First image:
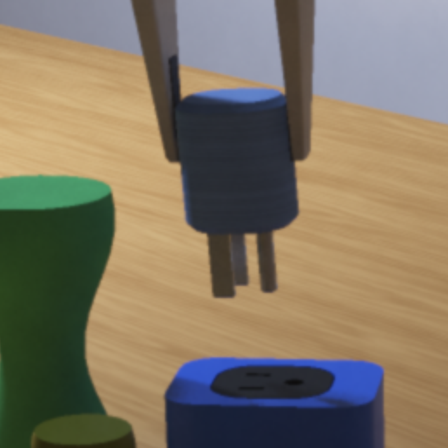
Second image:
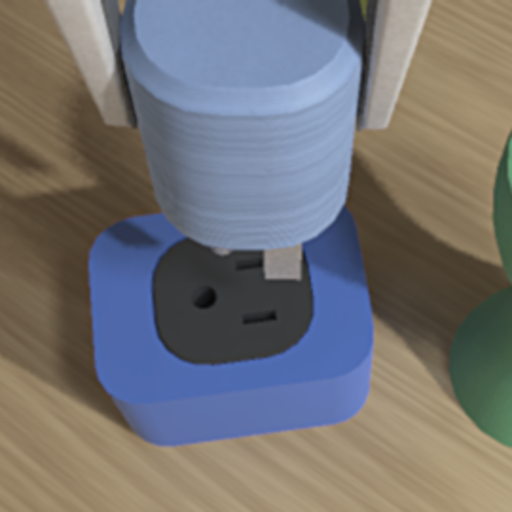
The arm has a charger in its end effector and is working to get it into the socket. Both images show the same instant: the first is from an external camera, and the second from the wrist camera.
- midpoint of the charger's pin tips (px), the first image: [249, 291]
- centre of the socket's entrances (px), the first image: [273, 381]
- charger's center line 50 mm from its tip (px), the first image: [233, 112]
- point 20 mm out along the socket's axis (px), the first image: [271, 312]
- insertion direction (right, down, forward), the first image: [0.00, 0.95, 0.31]
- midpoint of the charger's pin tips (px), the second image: [255, 244]
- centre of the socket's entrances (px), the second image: [231, 293]
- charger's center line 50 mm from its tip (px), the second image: [243, 40]
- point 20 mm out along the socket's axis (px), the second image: [219, 243]
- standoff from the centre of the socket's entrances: 24.8 mm
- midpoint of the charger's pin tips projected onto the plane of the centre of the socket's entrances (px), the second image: [265, 306]
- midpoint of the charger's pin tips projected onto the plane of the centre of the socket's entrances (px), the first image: [251, 376]
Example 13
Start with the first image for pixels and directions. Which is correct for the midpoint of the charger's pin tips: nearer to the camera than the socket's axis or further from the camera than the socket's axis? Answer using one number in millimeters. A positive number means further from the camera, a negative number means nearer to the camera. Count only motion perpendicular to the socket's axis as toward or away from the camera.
5.2
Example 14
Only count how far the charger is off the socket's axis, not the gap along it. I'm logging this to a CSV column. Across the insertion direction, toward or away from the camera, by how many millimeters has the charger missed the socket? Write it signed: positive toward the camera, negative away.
-5.2
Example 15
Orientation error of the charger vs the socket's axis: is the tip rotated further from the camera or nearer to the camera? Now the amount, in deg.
nearer, 1°
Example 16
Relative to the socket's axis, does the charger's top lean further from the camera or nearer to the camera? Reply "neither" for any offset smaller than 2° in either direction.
neither
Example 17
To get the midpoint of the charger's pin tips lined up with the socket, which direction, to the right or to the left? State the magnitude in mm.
right, 6.0 mm
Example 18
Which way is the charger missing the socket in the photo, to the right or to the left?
It's missing it to the left.
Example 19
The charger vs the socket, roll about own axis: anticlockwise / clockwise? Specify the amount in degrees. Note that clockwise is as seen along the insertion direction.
clockwise, 8°
